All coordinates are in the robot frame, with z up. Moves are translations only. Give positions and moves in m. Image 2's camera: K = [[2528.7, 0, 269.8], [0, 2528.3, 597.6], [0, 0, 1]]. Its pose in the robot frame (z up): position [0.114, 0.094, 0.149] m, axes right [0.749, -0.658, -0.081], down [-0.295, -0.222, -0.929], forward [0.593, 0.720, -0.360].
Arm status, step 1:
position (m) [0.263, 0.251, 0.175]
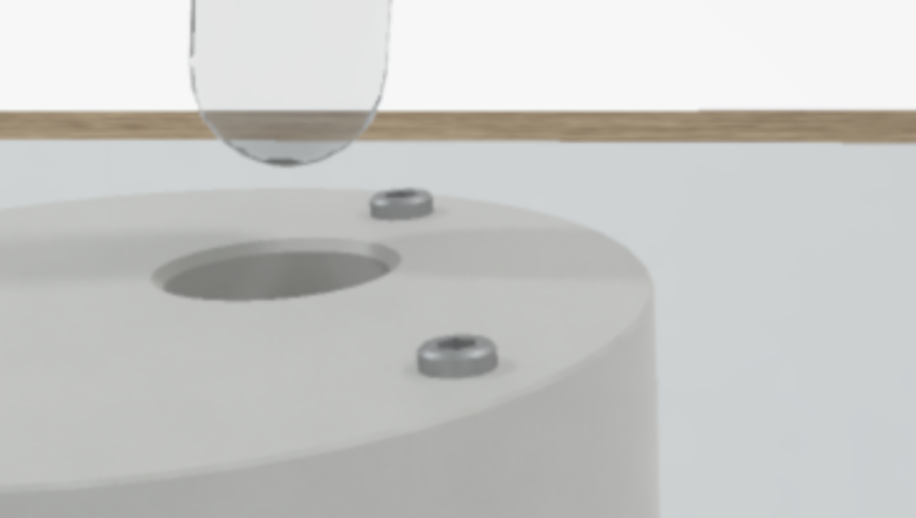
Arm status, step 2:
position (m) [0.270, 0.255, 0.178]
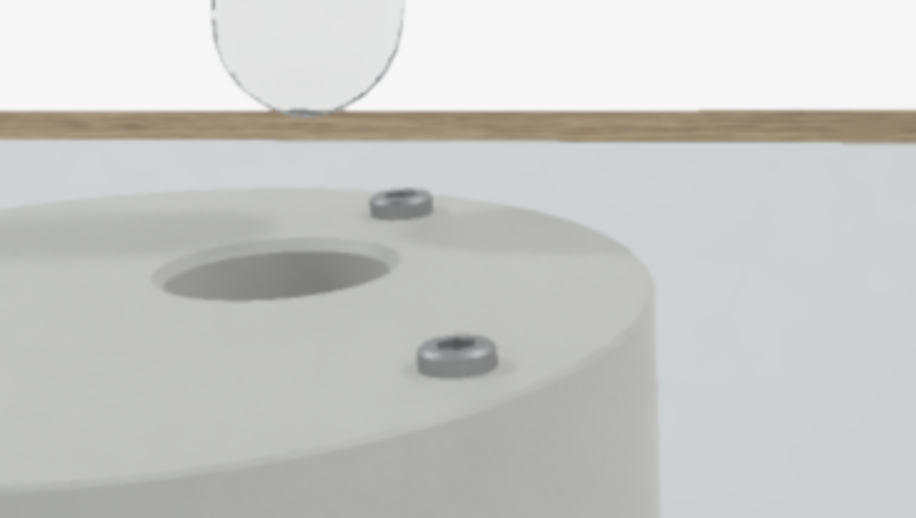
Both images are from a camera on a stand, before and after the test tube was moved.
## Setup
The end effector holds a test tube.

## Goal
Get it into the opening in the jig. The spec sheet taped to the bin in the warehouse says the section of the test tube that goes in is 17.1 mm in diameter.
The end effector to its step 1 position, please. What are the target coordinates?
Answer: [0.263, 0.251, 0.175]
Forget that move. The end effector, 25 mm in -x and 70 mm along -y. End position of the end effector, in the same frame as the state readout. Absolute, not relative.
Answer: [0.245, 0.185, 0.178]
